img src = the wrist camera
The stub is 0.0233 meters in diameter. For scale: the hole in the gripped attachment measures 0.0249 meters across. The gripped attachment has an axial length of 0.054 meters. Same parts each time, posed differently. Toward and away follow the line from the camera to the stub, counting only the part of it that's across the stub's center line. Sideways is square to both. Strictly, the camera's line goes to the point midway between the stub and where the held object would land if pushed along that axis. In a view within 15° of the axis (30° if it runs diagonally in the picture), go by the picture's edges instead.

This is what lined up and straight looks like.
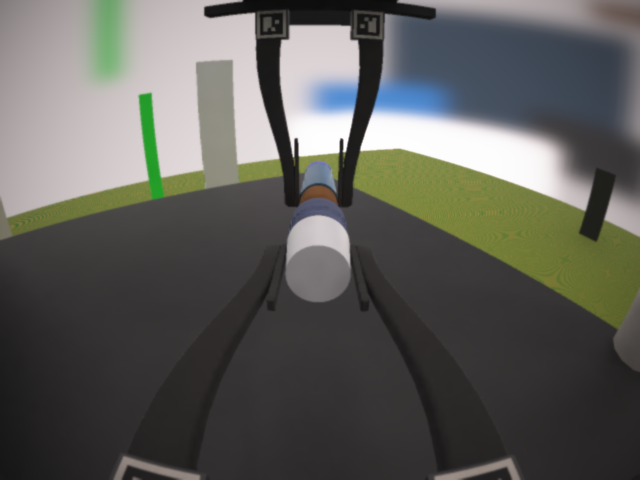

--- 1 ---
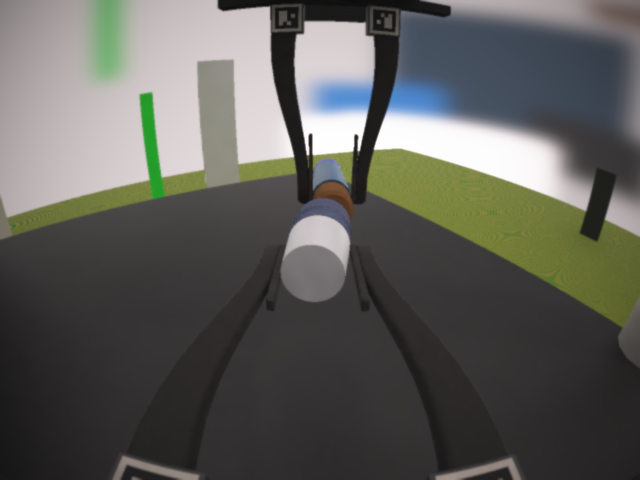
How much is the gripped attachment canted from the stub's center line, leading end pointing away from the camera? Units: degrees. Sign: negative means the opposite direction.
0.7
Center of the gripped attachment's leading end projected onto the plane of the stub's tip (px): [322, 216]
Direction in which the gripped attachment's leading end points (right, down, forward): [0.08, -0.37, 0.92]

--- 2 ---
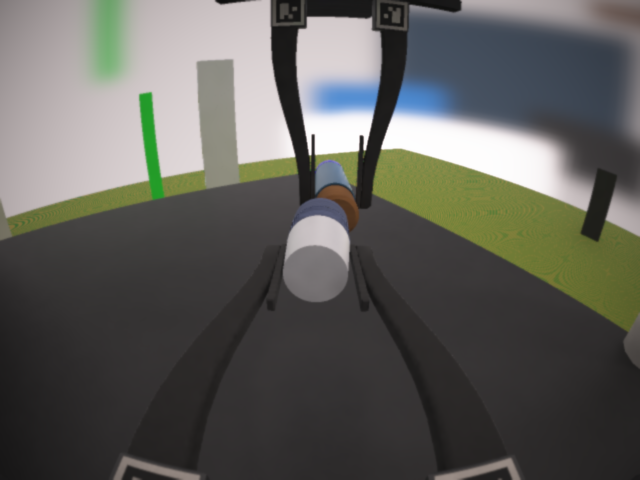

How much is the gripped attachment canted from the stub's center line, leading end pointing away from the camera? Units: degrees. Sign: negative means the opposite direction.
0.3
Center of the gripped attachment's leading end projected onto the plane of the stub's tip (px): [320, 221]
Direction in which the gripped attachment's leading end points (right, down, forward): [0.04, -0.38, 0.92]

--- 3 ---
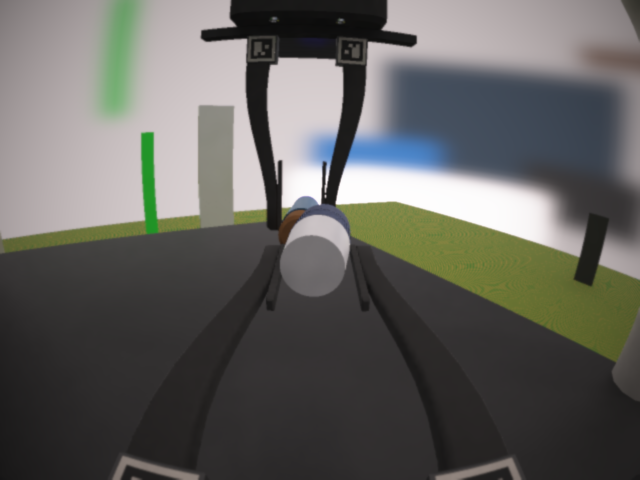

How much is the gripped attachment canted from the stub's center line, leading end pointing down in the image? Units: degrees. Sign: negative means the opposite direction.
-2.7
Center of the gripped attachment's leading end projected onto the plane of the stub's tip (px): [322, 226]
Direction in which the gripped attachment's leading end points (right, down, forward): [0.08, -0.26, 0.96]

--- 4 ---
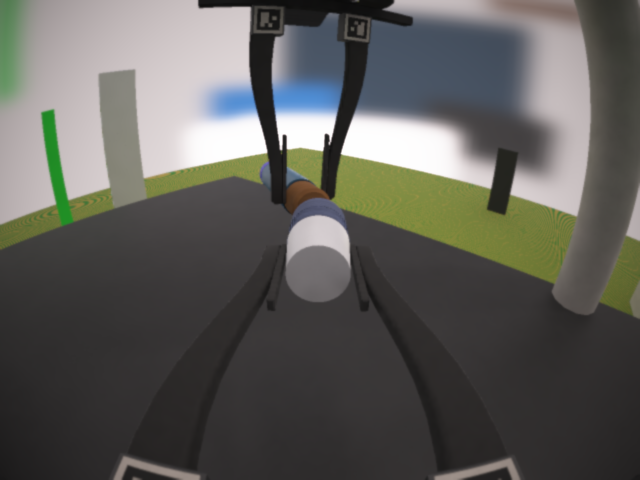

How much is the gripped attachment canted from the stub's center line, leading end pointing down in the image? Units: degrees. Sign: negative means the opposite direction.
-0.4
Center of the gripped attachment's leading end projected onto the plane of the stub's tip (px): [306, 212]
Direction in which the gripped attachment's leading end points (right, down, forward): [0.00, -0.38, 0.92]

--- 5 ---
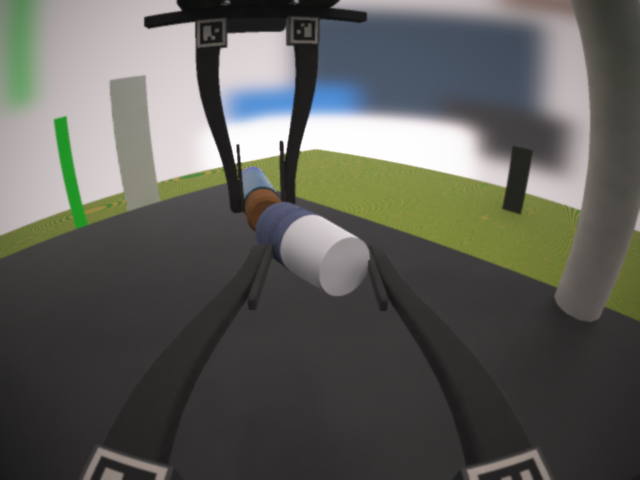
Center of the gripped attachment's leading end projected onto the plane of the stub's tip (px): [274, 215]
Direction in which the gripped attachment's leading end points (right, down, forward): [-0.54, -0.29, 0.79]

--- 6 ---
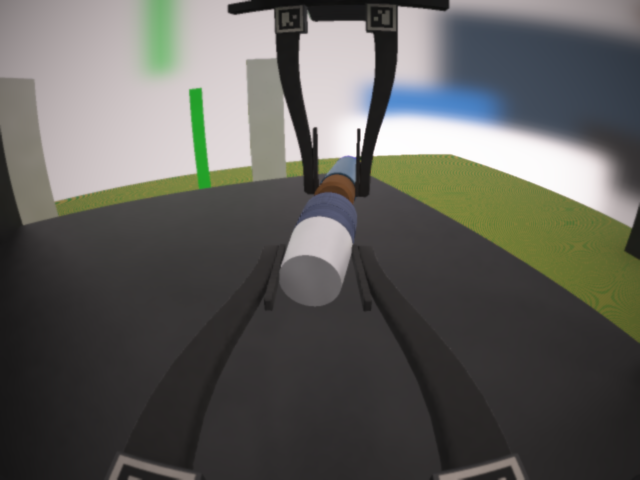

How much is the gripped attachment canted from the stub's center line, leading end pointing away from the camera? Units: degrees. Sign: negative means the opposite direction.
-6.8
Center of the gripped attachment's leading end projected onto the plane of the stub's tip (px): [334, 205]
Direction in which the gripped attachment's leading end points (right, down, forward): [0.16, -0.49, 0.86]

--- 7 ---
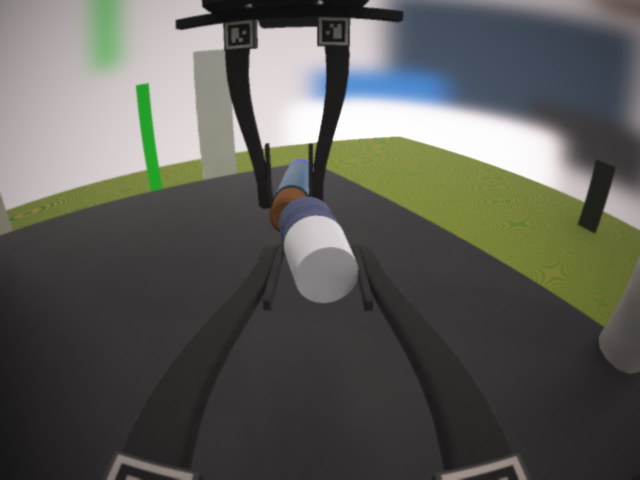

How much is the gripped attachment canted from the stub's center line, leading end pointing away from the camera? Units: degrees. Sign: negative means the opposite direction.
2.8
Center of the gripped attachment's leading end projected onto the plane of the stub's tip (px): [307, 208]
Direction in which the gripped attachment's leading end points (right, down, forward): [-0.18, -0.40, 0.90]
